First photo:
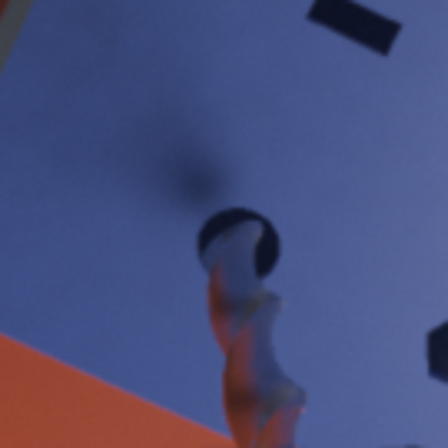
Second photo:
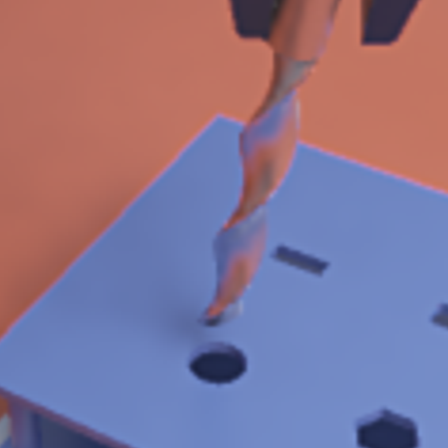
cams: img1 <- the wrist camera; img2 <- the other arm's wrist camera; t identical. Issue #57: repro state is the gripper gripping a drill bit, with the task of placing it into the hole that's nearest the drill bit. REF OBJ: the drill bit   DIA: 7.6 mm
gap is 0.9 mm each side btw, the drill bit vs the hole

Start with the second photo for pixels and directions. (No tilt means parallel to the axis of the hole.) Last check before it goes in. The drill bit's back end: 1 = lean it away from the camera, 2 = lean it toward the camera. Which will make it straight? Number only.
1
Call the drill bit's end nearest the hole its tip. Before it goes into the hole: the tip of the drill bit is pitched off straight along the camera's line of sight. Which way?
Away from the lens
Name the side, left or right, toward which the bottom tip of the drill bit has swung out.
left
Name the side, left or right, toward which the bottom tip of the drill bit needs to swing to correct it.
right
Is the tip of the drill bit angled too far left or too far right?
Too far left
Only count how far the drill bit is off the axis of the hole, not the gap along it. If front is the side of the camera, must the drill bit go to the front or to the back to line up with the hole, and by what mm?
To the front, 3.0 mm.
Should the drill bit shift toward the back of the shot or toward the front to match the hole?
Toward the front
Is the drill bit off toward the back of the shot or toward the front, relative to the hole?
Toward the back
